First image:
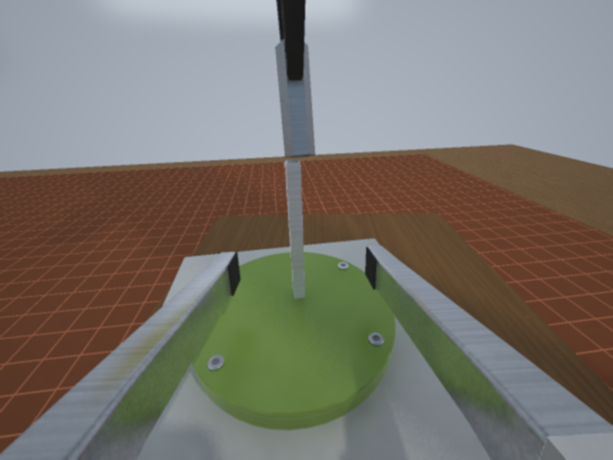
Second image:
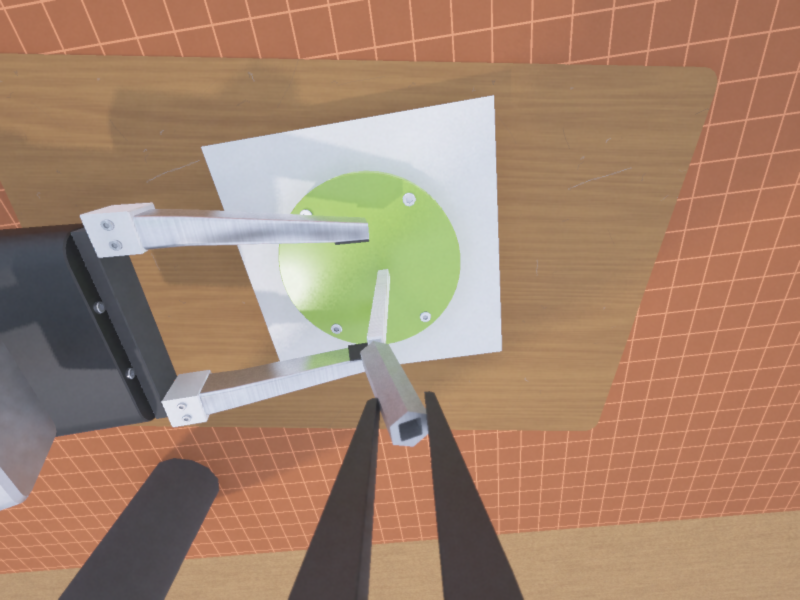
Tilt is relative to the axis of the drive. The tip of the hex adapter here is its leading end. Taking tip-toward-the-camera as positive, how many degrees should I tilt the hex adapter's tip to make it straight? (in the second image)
6 degrees
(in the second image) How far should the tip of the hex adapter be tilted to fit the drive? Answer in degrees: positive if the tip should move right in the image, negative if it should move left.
+17°
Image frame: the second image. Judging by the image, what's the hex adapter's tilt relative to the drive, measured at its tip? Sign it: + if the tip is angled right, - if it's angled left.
-17°
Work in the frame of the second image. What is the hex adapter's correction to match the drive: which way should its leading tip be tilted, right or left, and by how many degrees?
Right, 17 degrees
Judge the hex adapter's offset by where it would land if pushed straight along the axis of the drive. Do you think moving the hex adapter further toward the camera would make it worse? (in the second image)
No
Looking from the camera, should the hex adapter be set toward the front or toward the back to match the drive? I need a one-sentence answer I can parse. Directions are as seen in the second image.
It should be set toward the front.
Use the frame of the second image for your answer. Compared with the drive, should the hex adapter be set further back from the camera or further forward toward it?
Further forward
